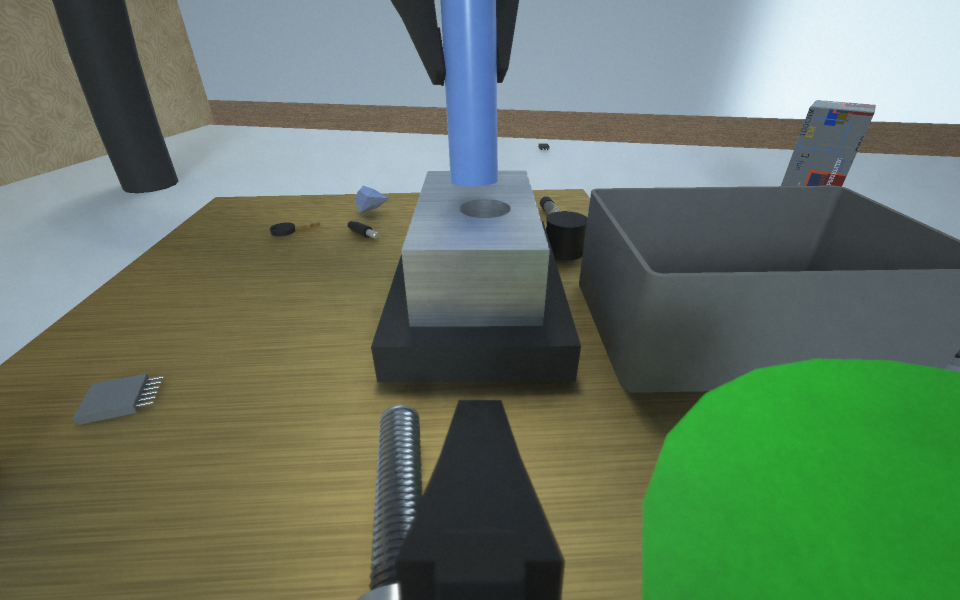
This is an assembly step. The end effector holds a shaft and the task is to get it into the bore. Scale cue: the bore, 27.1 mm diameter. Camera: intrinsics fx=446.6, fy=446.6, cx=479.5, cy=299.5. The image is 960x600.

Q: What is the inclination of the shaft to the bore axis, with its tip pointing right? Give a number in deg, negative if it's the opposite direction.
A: 1

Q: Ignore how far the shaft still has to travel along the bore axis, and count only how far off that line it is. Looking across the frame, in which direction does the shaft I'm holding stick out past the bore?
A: To the left.

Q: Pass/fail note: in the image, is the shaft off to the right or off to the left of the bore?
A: Off to the left

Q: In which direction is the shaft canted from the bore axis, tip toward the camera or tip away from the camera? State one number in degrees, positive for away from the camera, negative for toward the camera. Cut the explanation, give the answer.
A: -7

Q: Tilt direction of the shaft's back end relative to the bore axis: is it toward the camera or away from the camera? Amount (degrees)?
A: away, 7 degrees

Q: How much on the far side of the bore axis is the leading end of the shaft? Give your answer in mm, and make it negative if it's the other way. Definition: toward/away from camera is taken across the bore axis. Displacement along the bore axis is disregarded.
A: 18

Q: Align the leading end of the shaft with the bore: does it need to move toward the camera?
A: yes
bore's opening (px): (484, 208)
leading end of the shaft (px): (474, 181)
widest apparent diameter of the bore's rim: 51 px
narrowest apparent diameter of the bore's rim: 19 px
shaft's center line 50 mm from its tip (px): (470, 79)
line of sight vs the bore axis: 69 degrees
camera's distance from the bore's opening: 23.9 cm
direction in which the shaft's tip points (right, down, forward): [0.03, 0.90, 0.43]
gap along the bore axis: 8 mm
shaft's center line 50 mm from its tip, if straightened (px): (473, 80)
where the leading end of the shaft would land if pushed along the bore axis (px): (474, 196)
